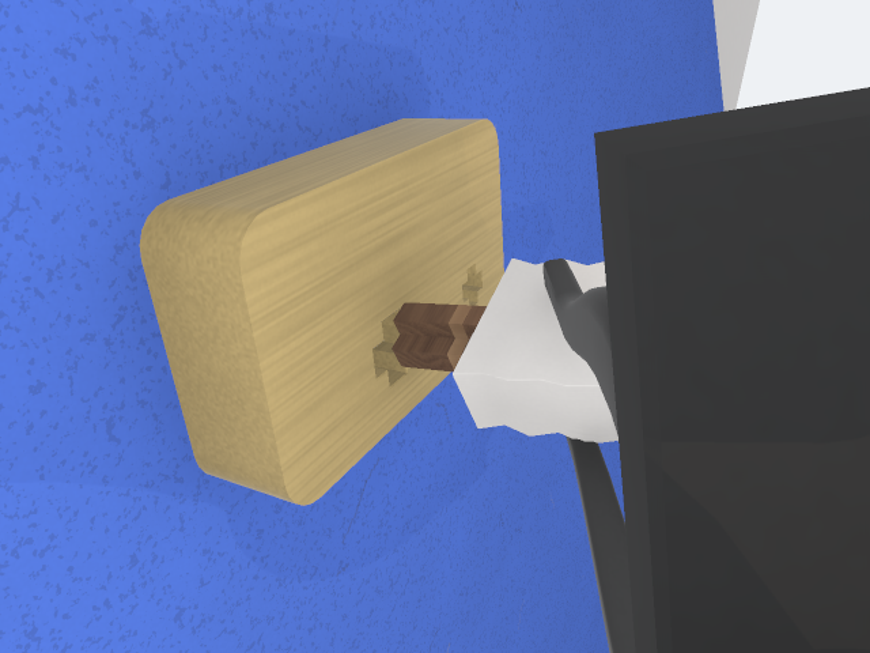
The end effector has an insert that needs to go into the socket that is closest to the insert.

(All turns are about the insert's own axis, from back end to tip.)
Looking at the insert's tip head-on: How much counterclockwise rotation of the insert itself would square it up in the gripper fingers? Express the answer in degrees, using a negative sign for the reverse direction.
21

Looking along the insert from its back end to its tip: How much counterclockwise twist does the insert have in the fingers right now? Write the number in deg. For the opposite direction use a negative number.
21

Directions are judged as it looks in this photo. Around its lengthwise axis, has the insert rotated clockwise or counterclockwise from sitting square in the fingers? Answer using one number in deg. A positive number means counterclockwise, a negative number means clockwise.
21

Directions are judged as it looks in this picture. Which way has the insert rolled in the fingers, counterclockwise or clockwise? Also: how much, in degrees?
counterclockwise, 21°
